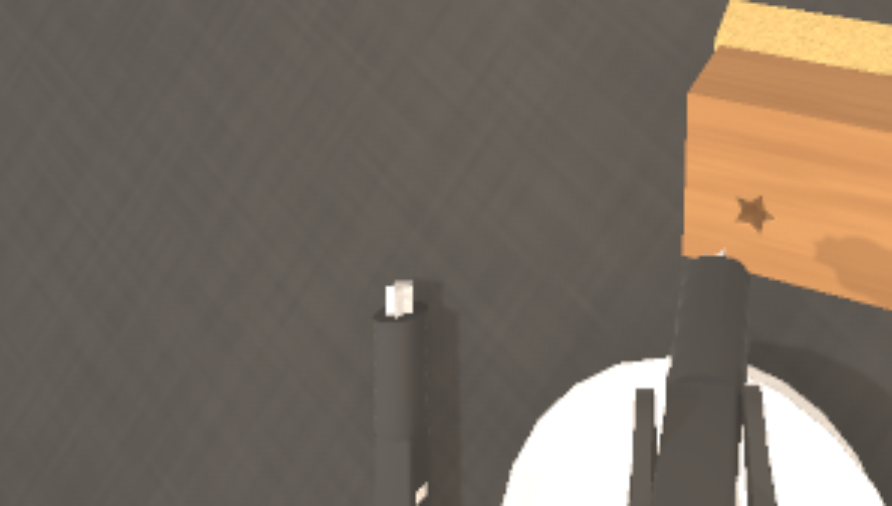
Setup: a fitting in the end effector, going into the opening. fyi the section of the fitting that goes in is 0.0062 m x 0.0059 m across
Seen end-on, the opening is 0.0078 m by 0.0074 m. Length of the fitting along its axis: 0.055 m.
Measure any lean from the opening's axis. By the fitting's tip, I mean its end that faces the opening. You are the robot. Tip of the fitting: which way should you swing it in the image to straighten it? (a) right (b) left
a

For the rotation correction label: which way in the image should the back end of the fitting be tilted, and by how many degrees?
Left, 11°

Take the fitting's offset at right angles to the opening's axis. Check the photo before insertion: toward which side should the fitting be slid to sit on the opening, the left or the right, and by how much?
The right, 2.1 mm

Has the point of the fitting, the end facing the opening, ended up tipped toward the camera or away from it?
Away from it
